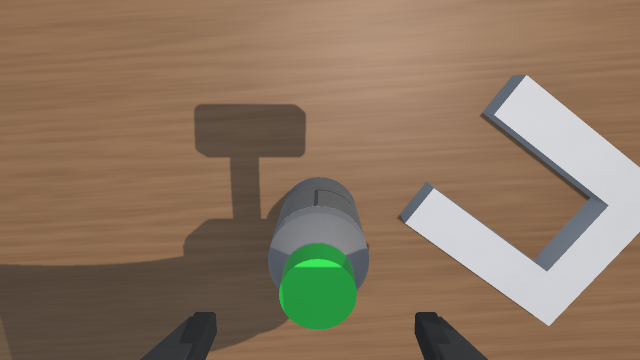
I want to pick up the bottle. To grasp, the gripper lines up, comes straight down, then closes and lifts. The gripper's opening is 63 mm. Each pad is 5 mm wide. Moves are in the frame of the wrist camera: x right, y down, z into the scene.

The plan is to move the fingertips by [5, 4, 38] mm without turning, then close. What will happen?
It slips out of the fingers as they lift.

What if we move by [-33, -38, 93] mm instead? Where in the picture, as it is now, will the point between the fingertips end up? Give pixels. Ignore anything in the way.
[257, 194]

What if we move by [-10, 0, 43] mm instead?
[293, 287]

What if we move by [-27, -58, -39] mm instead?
[194, 122]

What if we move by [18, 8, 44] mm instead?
[359, 306]
